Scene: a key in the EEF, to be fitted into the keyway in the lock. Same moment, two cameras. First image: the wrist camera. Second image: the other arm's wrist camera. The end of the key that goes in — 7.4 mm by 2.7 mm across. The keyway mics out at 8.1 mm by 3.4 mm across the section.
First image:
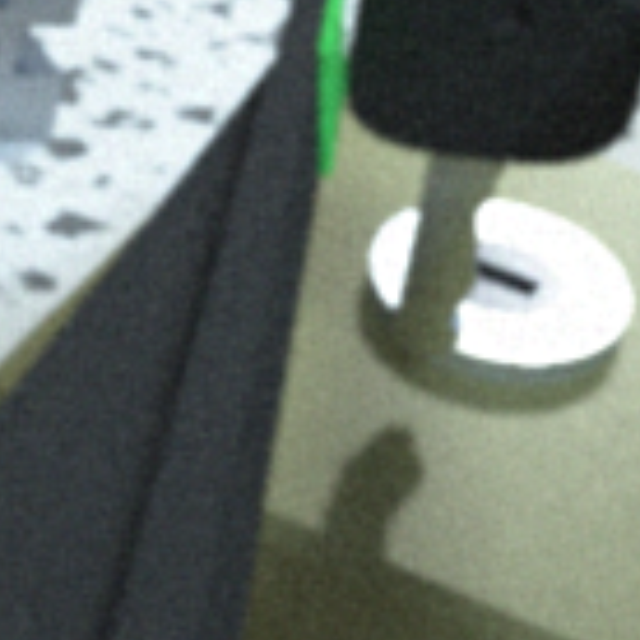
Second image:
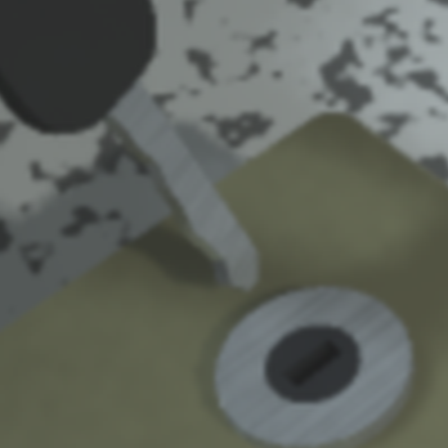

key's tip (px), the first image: (427,342)
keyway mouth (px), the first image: (500,277)
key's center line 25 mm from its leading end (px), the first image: (464,193)
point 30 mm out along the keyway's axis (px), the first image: (555,25)
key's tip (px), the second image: (247,284)
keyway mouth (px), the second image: (312,363)
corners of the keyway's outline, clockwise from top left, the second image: (281,374), (328,339), (343,352), (297,388)
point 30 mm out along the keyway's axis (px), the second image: (264,208)
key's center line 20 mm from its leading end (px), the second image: (170,175)
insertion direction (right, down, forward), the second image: [0.13, 0.57, 0.81]
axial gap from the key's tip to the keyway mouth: 1.6 mm
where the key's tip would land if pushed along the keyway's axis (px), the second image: (249,292)
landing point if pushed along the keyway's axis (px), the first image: (424,356)

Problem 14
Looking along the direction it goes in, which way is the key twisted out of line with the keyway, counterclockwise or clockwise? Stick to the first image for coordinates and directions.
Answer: It's twisted 23° counterclockwise out of line.

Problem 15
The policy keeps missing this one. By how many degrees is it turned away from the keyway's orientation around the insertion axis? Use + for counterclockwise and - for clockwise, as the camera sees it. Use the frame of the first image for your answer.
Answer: 23°

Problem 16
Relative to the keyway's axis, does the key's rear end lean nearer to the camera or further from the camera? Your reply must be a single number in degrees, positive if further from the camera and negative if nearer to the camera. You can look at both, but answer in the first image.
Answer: -22

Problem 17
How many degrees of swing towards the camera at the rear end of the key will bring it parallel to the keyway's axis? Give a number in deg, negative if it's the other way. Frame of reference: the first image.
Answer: -22

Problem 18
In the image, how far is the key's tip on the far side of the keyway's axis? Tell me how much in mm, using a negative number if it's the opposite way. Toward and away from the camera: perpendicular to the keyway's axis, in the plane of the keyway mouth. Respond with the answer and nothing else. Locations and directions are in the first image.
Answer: -15.7

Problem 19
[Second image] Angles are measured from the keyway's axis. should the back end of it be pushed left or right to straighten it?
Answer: right
